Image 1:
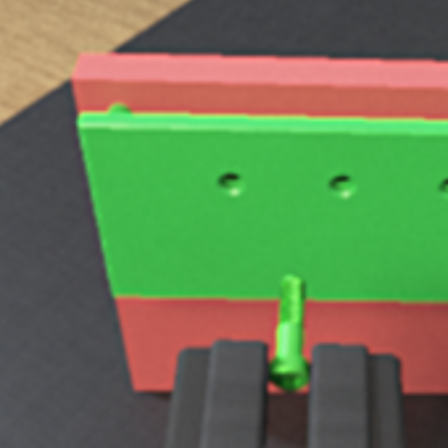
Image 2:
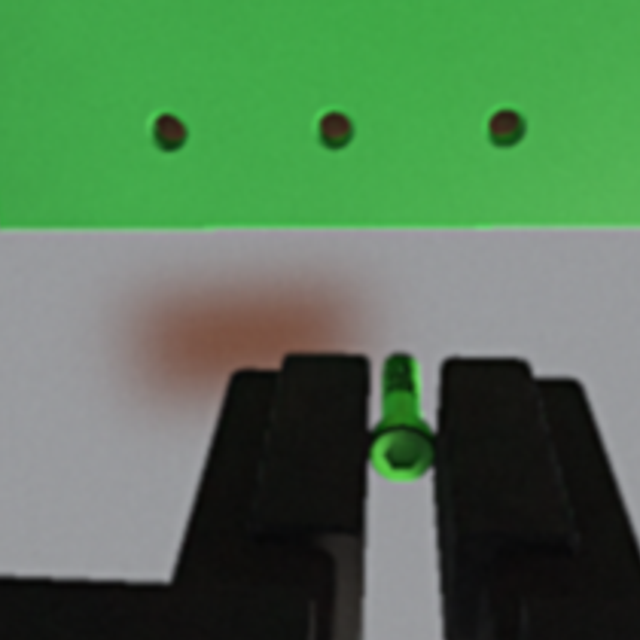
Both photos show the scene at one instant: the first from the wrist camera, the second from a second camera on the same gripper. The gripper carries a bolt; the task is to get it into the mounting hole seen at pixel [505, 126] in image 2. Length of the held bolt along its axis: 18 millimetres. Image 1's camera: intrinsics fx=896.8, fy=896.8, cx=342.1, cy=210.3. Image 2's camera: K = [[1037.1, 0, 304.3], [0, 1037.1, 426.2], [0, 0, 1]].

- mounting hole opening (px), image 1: (231, 183)
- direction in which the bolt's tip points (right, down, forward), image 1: [0.00, -0.72, 0.69]
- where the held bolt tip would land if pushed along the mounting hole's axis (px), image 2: (399, 225)
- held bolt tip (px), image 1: (293, 283)
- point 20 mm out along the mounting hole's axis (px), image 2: (520, 181)
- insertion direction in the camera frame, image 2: [0.07, -0.55, 0.83]
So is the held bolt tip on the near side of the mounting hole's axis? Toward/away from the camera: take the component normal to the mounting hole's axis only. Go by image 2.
no
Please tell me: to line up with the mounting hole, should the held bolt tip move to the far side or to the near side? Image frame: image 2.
near side
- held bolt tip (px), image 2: (400, 367)
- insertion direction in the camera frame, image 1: [-0.01, -0.68, 0.73]
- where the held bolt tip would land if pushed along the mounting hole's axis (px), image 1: (298, 131)
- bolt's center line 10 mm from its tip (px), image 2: (401, 413)
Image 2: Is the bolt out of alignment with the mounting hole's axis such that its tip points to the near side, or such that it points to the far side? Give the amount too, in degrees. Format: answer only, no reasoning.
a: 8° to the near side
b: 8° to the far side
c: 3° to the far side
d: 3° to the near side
c
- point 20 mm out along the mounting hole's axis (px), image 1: (222, 256)
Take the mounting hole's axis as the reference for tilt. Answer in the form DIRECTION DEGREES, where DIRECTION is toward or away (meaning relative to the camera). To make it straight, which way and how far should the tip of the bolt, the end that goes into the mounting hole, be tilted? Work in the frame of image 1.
away 3
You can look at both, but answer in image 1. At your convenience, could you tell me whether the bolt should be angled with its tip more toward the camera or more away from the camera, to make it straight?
Away
